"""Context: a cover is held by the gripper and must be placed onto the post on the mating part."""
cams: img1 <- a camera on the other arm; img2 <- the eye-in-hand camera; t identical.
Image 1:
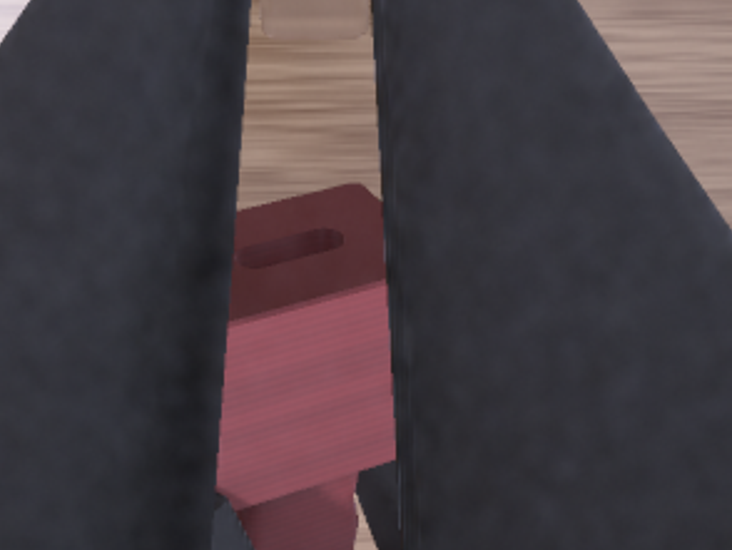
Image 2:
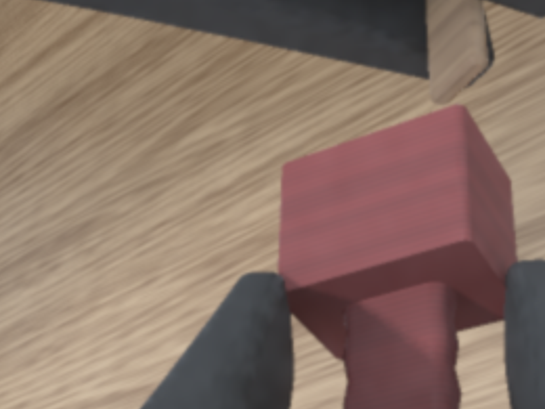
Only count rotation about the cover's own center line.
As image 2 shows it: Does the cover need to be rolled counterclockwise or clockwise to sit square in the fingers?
clockwise

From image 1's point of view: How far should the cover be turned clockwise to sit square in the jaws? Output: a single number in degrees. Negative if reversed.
-23

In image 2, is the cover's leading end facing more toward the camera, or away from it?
away

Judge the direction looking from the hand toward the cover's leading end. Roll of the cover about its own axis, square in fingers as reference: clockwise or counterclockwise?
counterclockwise
